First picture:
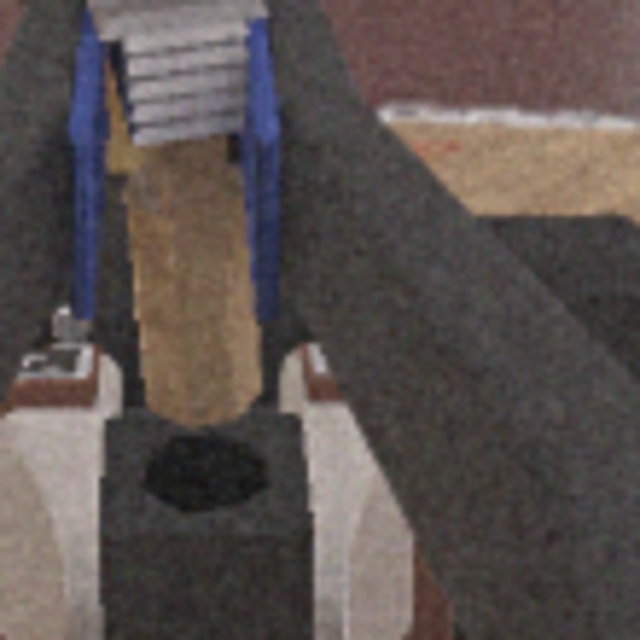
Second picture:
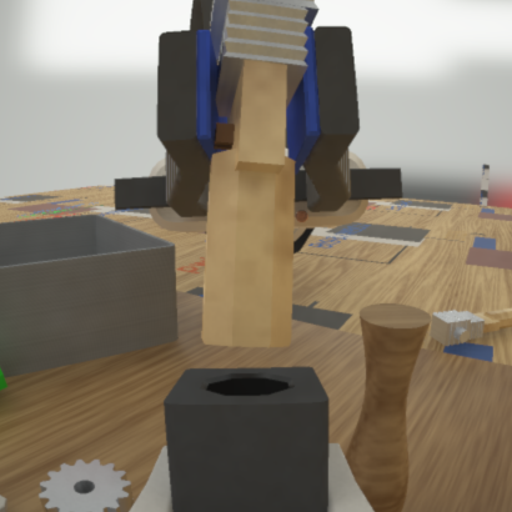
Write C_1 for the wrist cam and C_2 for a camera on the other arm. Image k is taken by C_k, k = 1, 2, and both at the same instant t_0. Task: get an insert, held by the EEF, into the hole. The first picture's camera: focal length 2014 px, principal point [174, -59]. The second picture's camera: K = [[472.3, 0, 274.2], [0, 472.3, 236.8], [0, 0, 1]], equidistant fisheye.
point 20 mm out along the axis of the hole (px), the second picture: [244, 239]
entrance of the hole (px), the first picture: [204, 471]
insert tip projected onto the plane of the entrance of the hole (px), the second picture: [246, 392]
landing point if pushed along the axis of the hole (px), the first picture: [203, 444]
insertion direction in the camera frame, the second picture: [0.02, 1.00, -0.06]
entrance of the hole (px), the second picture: [247, 383]
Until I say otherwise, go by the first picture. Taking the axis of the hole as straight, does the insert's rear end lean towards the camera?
yes
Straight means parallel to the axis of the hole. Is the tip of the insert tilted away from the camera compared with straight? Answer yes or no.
yes
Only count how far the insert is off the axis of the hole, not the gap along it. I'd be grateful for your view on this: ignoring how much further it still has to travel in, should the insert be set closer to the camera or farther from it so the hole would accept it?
closer
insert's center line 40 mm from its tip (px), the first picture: [173, 35]
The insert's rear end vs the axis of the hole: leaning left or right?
left
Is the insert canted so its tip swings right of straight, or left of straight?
Right
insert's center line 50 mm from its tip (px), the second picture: [259, 10]
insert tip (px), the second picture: [245, 344]
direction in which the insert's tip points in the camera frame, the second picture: [-0.03, 0.98, -0.18]
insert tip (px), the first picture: [202, 389]
